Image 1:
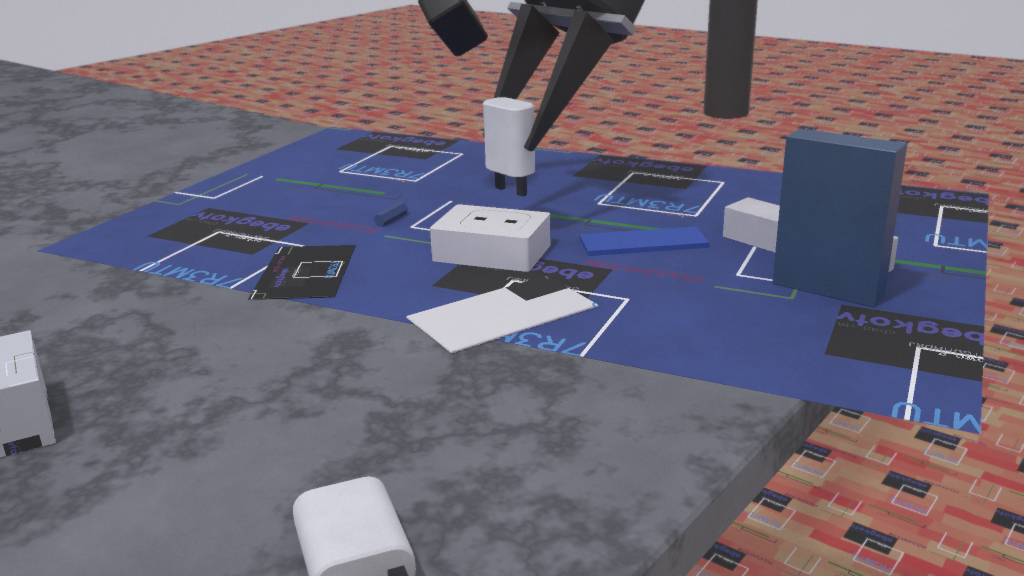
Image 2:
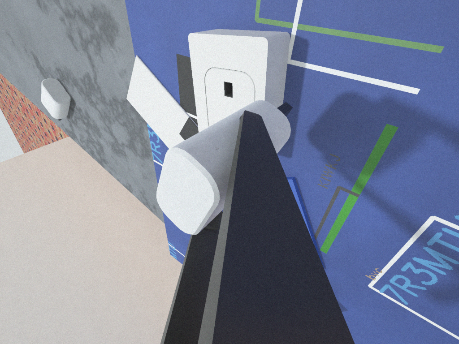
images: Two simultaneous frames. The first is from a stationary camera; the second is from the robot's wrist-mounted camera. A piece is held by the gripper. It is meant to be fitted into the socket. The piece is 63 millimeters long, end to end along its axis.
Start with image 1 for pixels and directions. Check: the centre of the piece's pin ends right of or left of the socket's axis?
right
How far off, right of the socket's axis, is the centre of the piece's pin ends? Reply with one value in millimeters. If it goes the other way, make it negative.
11
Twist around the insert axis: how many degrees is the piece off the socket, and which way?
27.6°, clockwise
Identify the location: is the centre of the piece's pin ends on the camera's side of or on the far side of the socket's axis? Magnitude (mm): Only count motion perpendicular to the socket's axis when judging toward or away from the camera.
far side, 32 mm
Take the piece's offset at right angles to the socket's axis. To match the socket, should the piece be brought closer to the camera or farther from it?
Closer
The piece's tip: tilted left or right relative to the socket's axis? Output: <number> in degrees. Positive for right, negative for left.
0.0
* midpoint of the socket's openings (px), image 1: [495, 219]
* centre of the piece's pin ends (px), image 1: [511, 192]
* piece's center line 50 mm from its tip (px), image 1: [508, 122]
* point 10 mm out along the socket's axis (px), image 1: [495, 205]
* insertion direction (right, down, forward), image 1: [0.03, 0.91, 0.41]
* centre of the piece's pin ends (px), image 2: [274, 126]
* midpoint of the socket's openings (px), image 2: [228, 108]
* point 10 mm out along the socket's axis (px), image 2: [218, 114]
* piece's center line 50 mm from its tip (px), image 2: [208, 177]
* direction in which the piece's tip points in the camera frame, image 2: [0.59, -0.48, 0.65]
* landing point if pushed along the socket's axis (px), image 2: [282, 120]
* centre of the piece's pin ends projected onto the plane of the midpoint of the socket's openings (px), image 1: [511, 203]
